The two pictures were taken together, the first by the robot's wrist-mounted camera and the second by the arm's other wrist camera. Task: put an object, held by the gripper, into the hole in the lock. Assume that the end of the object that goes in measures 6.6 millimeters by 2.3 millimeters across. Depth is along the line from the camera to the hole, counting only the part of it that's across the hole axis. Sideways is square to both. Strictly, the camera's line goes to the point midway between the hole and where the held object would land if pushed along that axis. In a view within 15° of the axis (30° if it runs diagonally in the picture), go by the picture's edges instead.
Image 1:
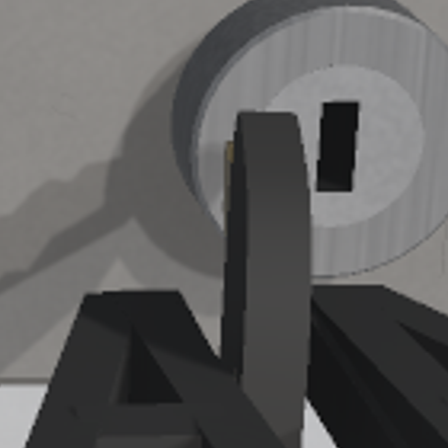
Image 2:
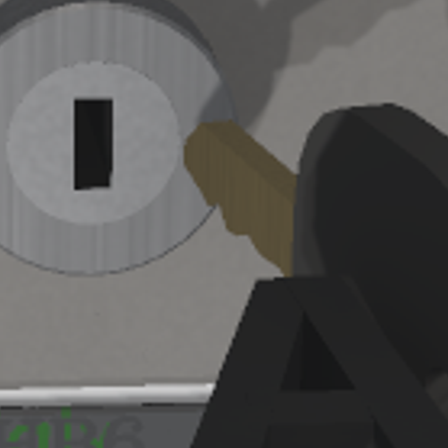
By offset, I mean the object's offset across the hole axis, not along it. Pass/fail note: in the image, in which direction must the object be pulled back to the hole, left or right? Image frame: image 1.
Right
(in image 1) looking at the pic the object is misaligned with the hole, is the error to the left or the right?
to the left
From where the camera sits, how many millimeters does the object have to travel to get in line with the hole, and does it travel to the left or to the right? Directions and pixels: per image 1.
7.5 mm, to the right
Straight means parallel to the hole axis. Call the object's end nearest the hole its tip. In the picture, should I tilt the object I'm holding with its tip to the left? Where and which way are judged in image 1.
Yes
